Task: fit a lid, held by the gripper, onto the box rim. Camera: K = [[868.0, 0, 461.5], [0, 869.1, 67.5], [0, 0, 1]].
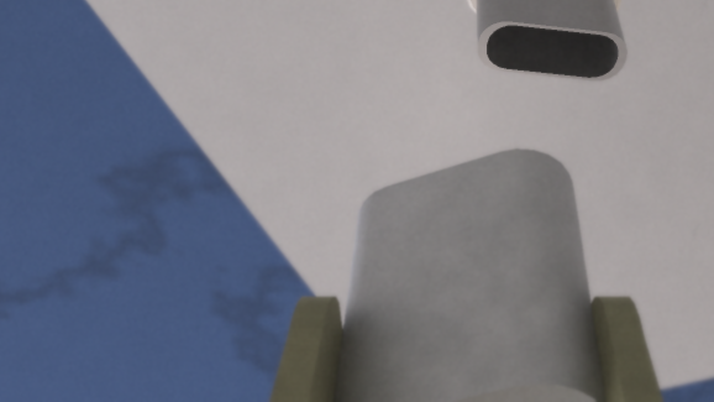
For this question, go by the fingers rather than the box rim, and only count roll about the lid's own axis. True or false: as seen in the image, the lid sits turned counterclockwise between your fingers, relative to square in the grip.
True

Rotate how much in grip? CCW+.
-22.3°

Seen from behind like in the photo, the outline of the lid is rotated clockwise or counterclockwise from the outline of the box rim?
counterclockwise

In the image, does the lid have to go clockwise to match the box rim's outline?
Yes.

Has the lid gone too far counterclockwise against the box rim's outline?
Yes

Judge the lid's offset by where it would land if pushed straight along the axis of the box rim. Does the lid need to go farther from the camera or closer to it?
Closer to the camera, by 0.9 mm.

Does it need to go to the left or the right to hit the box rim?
right

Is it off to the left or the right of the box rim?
left

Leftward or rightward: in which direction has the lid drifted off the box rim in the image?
Leftward
